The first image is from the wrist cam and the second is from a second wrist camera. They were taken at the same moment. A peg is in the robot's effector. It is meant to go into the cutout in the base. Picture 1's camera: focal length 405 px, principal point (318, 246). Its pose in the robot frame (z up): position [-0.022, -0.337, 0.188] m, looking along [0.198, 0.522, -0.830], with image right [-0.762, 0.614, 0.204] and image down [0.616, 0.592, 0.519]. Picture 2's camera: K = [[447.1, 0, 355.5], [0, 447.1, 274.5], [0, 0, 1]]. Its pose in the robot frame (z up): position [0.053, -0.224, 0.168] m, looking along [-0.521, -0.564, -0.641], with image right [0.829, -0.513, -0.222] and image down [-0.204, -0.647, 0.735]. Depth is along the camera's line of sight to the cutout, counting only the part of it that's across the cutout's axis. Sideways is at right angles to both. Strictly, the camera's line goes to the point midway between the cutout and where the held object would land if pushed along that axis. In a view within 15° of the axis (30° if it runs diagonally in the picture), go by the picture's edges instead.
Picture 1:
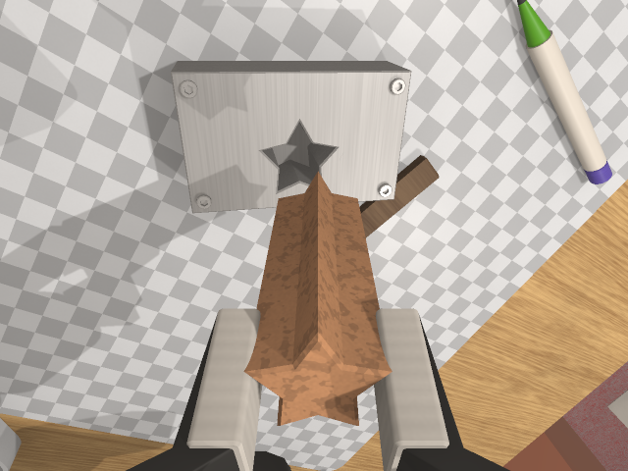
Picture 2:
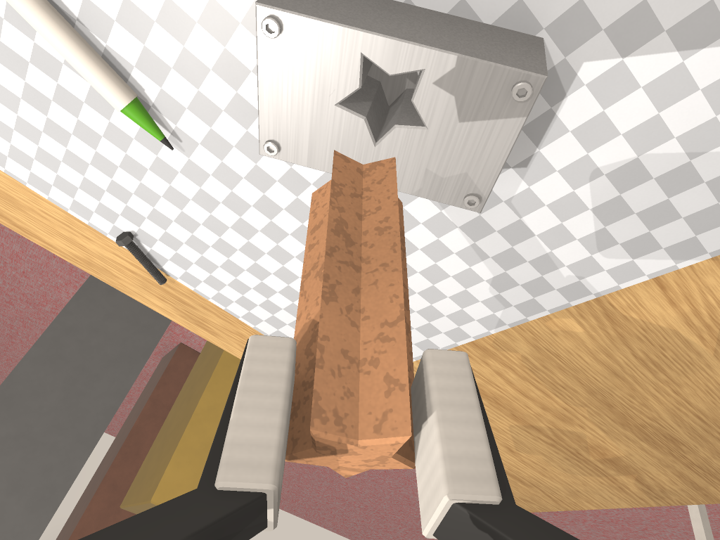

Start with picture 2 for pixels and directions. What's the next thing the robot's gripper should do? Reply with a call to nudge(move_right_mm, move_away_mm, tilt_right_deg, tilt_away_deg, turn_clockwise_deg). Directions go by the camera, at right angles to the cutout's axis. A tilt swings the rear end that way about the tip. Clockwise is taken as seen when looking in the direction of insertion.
nudge(-1.5, 0.2, -12, 1, 1)
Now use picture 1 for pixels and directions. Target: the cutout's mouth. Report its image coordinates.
(299, 161)
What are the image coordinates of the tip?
(318, 209)
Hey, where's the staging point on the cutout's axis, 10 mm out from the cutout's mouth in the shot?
(303, 170)
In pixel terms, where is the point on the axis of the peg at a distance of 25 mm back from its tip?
(318, 250)
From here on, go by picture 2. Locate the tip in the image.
(359, 184)
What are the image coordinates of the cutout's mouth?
(384, 102)
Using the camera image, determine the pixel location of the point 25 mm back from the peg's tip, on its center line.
(357, 254)
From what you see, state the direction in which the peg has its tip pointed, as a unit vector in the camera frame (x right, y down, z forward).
[0.02, -0.78, 0.63]
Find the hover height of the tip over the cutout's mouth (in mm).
44.3
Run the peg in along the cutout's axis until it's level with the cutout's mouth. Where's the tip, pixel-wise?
(388, 103)
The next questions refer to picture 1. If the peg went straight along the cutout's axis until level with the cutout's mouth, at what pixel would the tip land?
(296, 161)
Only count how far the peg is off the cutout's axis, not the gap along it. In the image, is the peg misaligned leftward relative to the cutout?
Yes
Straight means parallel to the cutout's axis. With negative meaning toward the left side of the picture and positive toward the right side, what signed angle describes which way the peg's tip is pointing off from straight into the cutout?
+11°
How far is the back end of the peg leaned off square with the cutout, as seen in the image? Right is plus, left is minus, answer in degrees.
-11°
